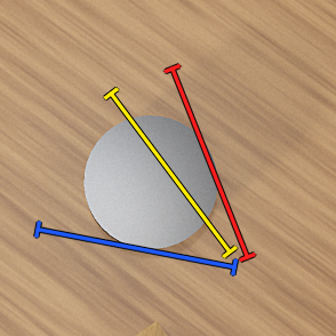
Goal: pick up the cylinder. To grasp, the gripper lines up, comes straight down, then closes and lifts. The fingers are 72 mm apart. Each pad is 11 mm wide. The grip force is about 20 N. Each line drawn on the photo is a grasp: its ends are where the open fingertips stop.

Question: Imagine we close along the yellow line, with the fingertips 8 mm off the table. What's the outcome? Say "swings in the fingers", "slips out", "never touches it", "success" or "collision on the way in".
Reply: success
